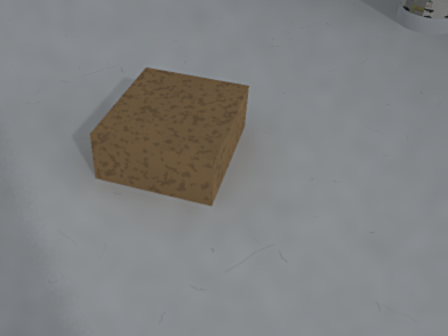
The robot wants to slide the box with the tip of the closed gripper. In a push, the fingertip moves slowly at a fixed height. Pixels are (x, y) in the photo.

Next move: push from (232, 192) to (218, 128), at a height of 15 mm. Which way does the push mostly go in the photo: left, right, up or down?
up

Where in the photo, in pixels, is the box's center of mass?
(175, 129)

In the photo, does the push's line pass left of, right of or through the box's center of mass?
Right of it

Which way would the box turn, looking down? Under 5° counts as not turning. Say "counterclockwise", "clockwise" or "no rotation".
counterclockwise
